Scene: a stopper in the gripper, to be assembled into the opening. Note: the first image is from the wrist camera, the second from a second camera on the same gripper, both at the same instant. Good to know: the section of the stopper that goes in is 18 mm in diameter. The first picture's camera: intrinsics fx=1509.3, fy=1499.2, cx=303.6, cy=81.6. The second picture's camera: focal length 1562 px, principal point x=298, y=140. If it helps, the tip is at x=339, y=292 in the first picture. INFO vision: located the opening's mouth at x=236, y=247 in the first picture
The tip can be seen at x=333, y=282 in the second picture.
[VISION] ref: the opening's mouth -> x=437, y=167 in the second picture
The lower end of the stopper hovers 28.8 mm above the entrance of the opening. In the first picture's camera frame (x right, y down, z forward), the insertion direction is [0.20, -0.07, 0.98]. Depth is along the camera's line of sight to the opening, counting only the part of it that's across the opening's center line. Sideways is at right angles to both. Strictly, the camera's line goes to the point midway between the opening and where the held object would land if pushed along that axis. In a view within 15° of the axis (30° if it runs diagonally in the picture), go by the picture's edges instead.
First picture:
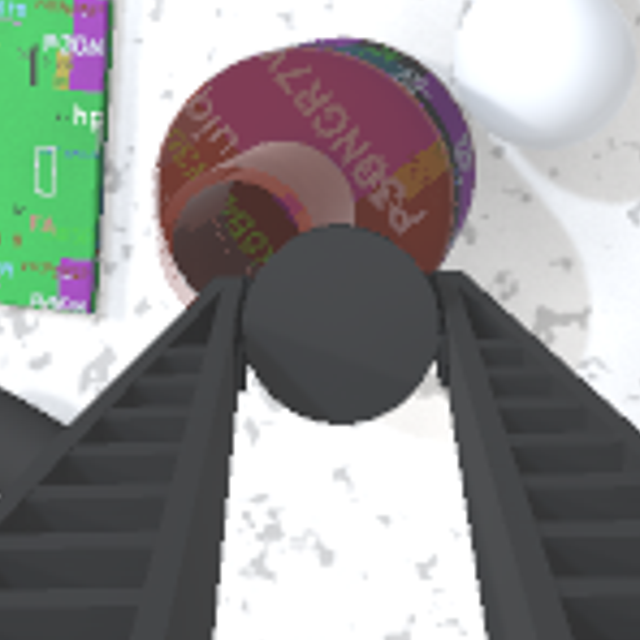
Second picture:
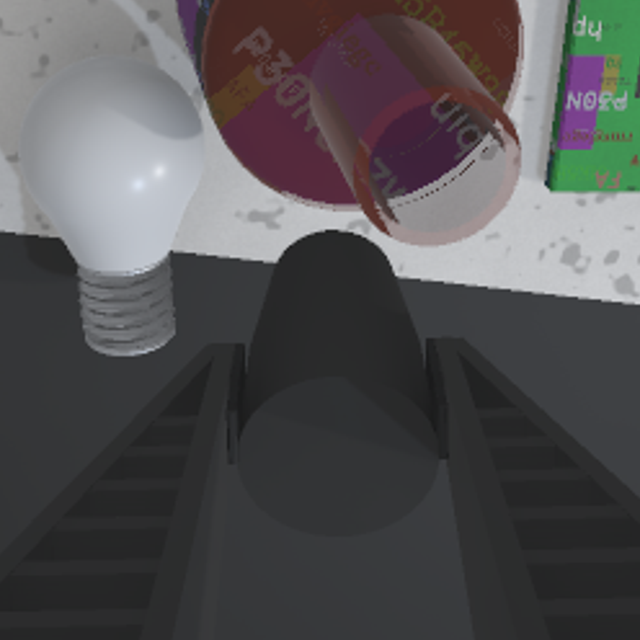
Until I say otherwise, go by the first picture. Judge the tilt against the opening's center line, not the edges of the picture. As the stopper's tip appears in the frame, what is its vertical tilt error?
Tip tilted down

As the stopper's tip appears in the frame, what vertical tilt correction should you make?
Tip tilted up

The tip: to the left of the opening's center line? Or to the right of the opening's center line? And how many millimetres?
20 mm right

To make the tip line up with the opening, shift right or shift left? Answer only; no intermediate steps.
Left

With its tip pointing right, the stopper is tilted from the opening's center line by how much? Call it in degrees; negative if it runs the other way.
-10

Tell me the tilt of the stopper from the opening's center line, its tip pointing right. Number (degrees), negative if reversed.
-10
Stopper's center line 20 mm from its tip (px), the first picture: x=340, y=313
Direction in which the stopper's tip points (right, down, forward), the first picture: [0.02, 0.03, 1.00]
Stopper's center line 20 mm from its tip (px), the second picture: x=336, y=391
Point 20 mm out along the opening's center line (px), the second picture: x=480, y=231
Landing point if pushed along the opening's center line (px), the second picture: x=289, y=182
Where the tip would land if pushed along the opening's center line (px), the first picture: x=376, y=248

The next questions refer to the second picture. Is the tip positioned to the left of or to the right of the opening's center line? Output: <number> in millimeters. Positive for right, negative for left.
-18

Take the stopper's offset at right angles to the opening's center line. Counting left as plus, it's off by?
18 mm
